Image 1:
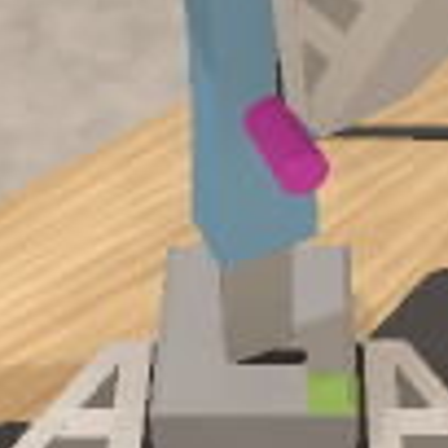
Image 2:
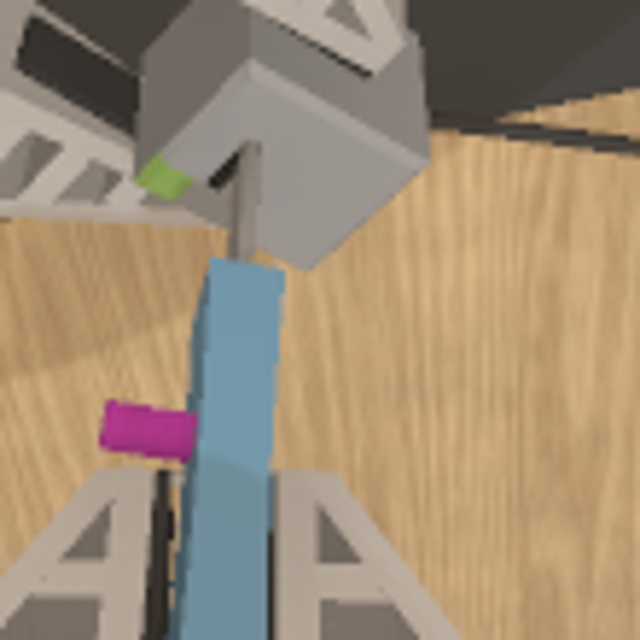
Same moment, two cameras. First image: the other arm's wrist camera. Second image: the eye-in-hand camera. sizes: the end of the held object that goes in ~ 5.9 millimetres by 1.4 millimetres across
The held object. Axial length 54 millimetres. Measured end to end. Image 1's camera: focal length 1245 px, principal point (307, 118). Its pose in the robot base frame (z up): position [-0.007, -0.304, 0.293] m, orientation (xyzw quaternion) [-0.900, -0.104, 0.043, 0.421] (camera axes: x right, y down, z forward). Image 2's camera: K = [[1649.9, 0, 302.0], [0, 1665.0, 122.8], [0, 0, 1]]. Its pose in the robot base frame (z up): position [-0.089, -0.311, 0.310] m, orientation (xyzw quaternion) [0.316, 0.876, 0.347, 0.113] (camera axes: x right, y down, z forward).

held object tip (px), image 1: (257, 347)
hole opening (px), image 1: (270, 356)
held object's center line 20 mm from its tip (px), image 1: (254, 184)
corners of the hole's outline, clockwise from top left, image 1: (234, 348), (306, 348), (306, 364), (233, 364)
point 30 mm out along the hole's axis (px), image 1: (266, 81)
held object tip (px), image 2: (246, 164)
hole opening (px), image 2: (231, 166)
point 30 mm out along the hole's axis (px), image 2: (222, 461)
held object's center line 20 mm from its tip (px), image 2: (234, 346)
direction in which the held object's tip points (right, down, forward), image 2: [0.02, -0.66, 0.75]
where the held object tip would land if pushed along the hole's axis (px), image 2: (246, 163)
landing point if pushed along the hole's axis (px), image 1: (257, 349)
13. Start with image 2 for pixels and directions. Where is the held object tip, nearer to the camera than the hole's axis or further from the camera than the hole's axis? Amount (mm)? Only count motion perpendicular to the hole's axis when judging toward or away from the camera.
0.5 mm nearer
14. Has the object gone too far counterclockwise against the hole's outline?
Yes
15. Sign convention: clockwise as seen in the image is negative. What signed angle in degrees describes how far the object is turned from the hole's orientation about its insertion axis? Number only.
24
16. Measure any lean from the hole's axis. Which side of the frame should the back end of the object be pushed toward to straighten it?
Right
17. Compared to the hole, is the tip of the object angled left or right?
Right.
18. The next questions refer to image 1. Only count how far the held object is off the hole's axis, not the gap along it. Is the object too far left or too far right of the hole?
left
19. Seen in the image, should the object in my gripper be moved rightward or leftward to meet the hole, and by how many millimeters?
Rightward, 1.1 mm
